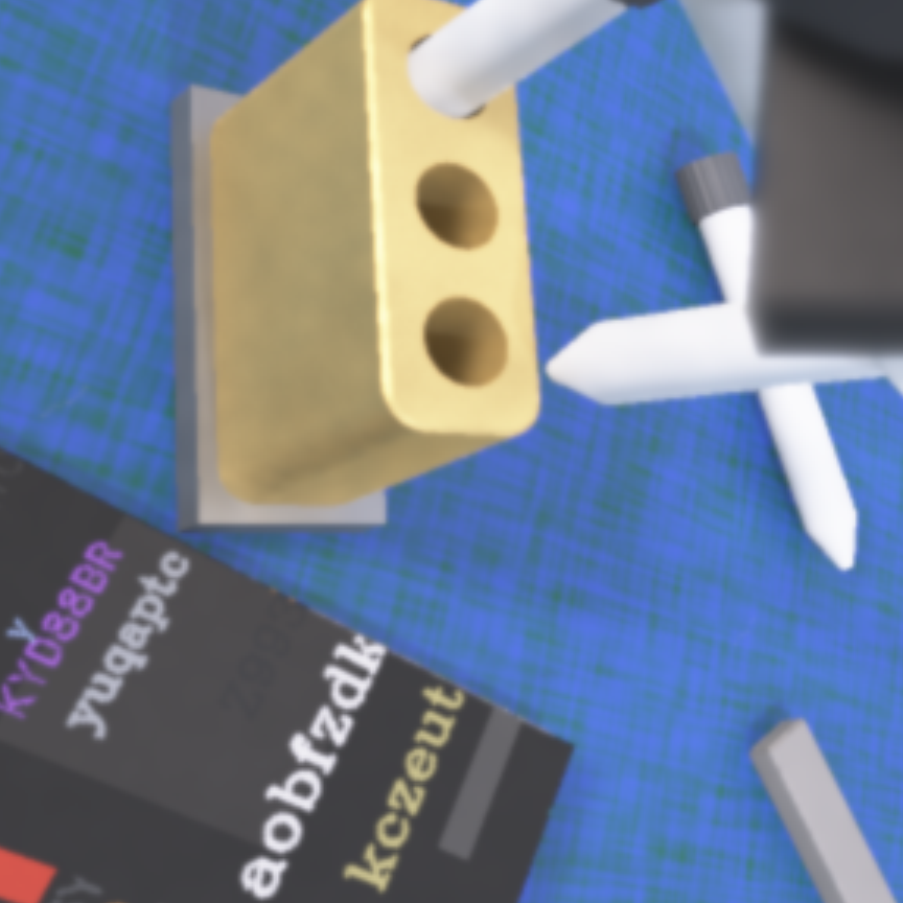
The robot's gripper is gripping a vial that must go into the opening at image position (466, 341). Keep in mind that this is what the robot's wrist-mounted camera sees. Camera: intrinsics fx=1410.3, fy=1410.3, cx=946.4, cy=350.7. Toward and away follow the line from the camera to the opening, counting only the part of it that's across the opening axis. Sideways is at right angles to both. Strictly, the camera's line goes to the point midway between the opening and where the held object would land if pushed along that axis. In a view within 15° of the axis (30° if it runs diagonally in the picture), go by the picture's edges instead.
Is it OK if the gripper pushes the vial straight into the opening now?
No. Tilt the vial's back end 12° toward the top of the picture and 4° toward the viewer, pivoting on its tip. Move the vial 10.4 mm toward the top of the picture and 11.1 mm toward the viewer. Then guide it straight in.

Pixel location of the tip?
(554, 370)

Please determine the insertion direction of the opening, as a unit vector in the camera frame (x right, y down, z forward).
[-0.75, 0.27, 0.60]

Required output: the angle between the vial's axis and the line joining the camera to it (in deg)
44

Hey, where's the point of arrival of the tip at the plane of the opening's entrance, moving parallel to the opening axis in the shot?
(545, 374)

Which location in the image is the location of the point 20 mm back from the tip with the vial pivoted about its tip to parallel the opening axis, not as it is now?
(627, 338)
